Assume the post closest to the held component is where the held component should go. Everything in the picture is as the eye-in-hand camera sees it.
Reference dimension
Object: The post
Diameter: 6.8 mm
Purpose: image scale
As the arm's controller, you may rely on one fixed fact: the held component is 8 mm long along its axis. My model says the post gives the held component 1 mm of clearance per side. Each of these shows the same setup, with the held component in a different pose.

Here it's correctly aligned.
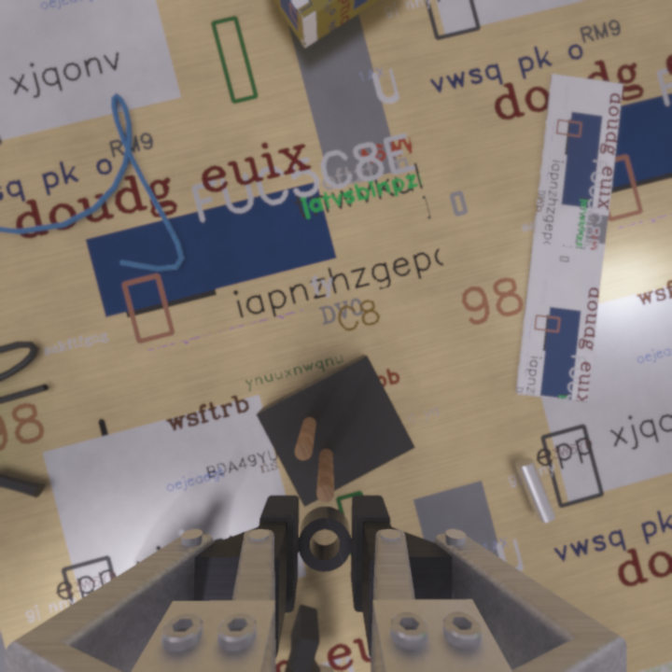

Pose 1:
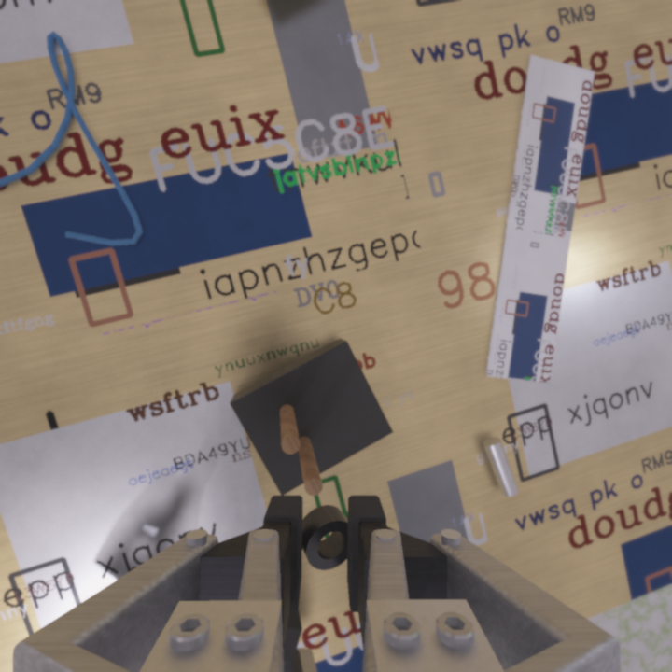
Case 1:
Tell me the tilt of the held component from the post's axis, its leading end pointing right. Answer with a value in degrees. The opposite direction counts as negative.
-12

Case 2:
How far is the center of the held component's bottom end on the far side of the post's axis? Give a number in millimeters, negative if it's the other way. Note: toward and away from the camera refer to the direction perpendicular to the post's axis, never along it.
1.6

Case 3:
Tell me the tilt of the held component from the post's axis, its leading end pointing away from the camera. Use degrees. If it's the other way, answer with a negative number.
-10

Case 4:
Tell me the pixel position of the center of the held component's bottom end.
[321, 527]

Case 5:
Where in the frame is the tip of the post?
[313, 487]

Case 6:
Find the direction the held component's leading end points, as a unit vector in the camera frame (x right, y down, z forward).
[-0.39, -0.17, 0.91]

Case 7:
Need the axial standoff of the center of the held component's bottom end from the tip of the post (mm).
25.7 mm
